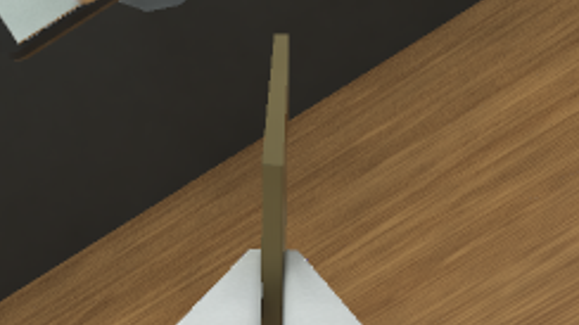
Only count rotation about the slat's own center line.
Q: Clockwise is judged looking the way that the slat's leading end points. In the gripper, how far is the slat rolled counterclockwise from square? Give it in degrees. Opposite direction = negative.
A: 1
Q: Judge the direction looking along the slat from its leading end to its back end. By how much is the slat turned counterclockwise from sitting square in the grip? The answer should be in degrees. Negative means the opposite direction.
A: -1
